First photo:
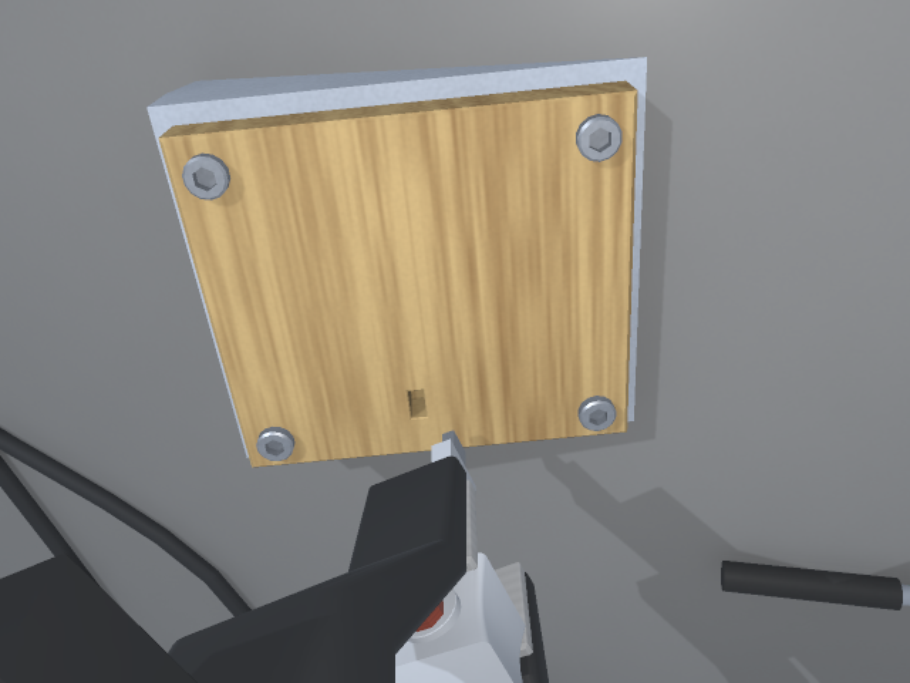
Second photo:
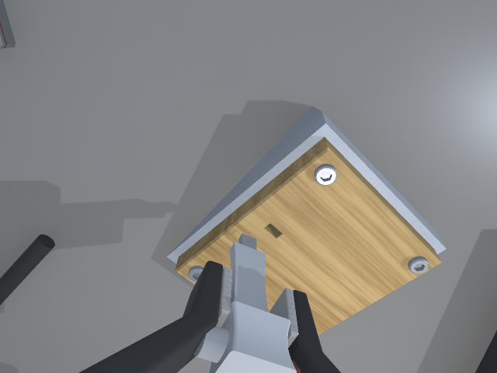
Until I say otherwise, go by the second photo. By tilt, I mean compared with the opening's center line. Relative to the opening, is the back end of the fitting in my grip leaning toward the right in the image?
Yes
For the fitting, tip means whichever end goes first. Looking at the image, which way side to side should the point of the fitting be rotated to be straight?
Right
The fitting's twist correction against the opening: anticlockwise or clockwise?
The twist correction is clockwise.
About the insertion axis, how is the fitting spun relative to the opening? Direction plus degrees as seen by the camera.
CCW 18.5°
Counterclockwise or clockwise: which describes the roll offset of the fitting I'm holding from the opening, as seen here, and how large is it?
Counterclockwise, 18.5°.
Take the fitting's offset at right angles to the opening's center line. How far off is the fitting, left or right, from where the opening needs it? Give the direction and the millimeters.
7.7 mm left
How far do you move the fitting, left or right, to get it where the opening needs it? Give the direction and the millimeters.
7.7 mm right
